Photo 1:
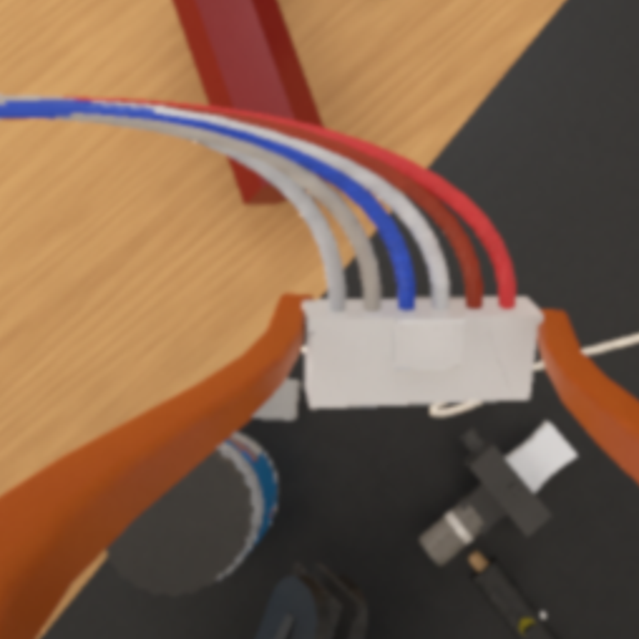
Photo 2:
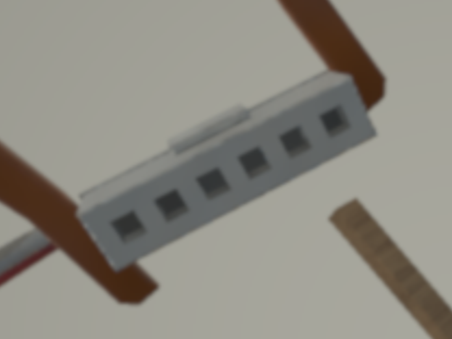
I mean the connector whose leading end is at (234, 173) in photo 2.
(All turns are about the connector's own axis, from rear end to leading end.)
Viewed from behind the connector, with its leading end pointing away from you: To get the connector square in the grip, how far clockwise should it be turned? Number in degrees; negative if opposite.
12
